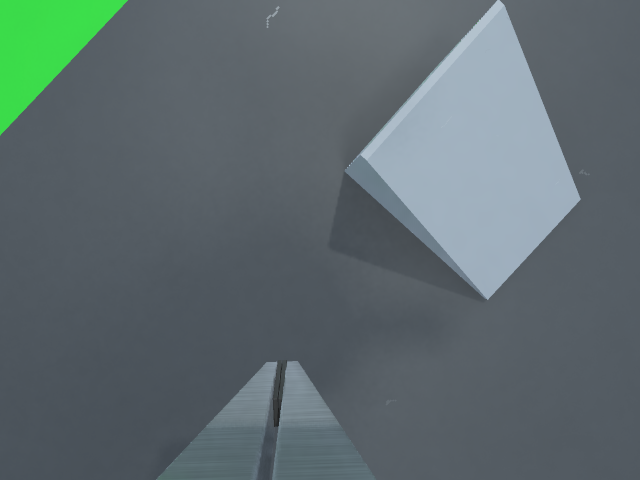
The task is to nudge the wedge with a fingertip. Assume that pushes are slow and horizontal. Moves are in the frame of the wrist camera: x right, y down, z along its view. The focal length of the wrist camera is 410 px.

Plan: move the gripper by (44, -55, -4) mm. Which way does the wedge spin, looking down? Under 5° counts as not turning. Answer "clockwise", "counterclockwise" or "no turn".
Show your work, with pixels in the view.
The push goes from (283, 372) to (422, 201).
In the view, it goes mostly up.
The center of mass is at (456, 161).
The push's line passes through the center of mass.
Pushing up, through the center of mass, slides it with almost no turn.
Answer: no turn

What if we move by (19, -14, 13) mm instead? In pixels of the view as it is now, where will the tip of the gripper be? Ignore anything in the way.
(340, 320)
